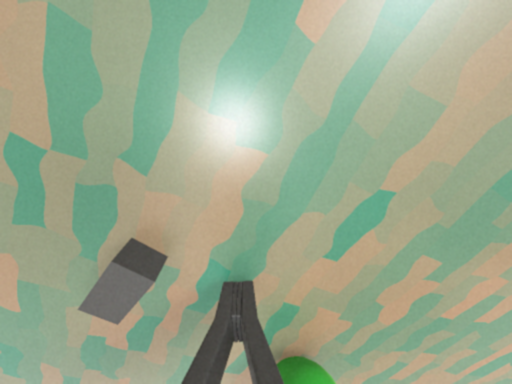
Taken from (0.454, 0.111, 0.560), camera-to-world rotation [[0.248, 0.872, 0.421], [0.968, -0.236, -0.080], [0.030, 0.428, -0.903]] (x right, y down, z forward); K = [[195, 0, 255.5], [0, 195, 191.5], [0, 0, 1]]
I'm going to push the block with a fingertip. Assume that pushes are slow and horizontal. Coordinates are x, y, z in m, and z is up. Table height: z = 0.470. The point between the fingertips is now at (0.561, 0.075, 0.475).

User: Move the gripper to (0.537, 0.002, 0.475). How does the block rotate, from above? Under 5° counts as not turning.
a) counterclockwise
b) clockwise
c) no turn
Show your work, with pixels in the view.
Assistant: The push goes from (239, 294) to (114, 292).
In the view, it goes mostly left.
The center of mass is at (124, 282). Projected to the push's height, it's at (128, 276).
The push's line passes below the center of mass.
Pushing left, below the center of mass, turns it clockwise.
Answer: b
